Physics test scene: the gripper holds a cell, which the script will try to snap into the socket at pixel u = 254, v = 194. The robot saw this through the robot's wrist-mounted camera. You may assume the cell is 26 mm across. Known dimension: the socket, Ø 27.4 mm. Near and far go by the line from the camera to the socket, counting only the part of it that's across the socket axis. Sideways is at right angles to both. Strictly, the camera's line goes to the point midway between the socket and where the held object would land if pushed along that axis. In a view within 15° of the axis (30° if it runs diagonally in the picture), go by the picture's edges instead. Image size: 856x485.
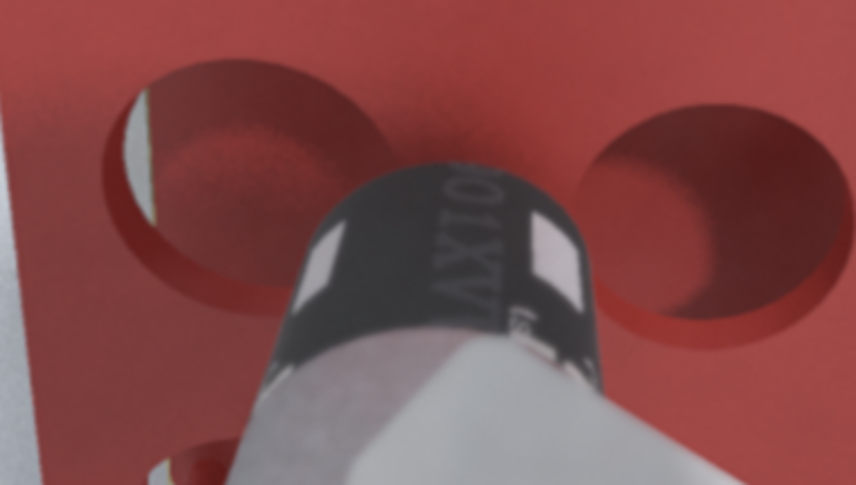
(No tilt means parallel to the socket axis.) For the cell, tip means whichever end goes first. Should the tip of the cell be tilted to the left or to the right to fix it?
The tip should be tilted to the right.
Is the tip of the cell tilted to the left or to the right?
The tip is tilted to the left.
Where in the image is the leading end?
(449,280)
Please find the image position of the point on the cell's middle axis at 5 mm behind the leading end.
(445,320)
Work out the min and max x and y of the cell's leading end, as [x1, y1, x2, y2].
[303, 160, 590, 389]
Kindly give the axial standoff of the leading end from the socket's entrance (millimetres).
2.8 mm
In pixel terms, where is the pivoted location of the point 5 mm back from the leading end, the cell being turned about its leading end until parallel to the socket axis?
(440,318)
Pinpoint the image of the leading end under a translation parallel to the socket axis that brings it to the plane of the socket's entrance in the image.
(454,261)
